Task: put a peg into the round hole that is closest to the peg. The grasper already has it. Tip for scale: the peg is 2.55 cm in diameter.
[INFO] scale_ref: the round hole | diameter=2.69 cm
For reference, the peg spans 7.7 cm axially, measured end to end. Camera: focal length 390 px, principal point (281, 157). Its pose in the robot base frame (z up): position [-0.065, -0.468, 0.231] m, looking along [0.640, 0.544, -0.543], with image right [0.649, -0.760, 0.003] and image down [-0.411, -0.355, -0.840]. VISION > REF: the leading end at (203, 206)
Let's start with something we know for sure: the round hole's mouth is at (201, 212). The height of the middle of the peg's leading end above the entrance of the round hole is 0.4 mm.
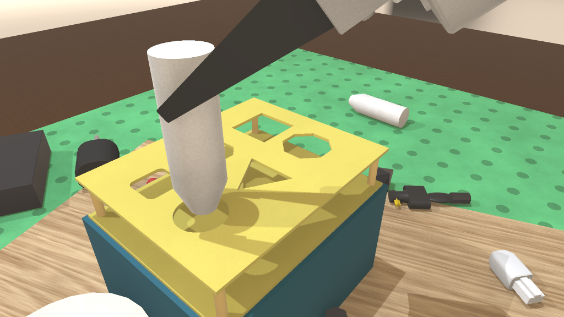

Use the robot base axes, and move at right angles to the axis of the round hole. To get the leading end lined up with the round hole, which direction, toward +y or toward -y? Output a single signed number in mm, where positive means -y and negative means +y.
2.4
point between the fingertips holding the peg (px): (178, 99)
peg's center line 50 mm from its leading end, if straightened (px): (191, 114)

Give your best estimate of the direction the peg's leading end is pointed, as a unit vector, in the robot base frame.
[-0.01, -0.03, -1.00]
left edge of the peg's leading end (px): (190, 208)
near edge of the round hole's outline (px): (203, 231)
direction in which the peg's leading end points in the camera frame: [0.01, 0.85, 0.52]
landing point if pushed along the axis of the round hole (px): (203, 207)
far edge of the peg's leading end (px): (202, 198)

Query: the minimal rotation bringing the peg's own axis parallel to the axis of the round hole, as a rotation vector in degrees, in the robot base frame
[2, -1, 0]

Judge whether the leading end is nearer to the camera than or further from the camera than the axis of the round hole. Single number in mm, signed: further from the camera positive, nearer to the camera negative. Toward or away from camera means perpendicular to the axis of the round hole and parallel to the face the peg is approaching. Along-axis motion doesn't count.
4.0

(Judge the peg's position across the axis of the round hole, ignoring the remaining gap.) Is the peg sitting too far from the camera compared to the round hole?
Yes
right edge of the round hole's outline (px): (229, 208)
